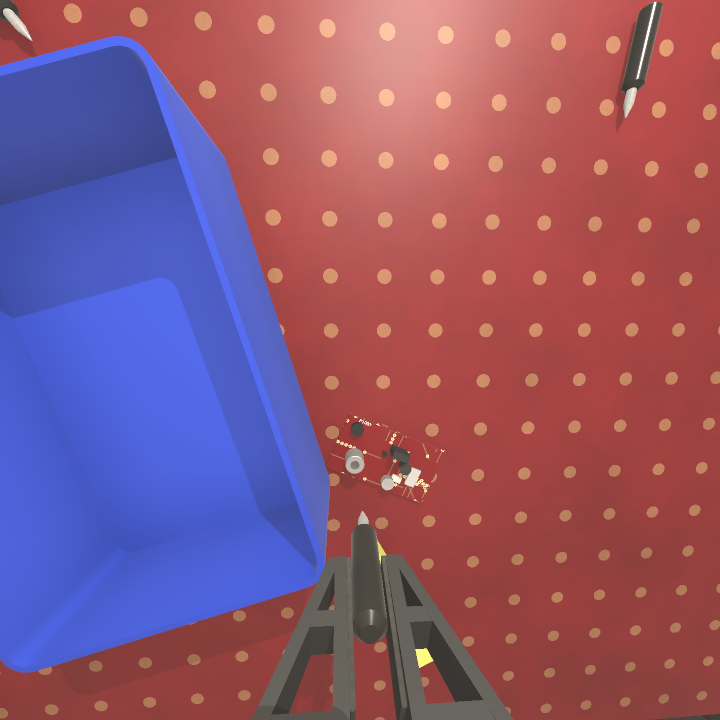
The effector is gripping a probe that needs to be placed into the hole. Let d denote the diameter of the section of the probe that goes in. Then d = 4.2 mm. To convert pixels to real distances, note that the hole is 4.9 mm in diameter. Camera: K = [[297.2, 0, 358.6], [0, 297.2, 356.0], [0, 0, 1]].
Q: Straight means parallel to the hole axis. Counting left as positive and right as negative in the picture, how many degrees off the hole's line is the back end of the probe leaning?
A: 2°
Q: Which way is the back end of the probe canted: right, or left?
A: It's canted left.
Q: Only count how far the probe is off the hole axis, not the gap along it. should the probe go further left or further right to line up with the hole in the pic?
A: further left
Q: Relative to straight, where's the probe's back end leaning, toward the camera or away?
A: It's leaning toward the camera.
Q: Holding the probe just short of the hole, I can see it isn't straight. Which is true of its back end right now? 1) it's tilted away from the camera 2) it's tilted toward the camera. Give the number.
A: 2
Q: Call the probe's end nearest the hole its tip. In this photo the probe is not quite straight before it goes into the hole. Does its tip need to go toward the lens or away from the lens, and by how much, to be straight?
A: Toward the lens, 3°
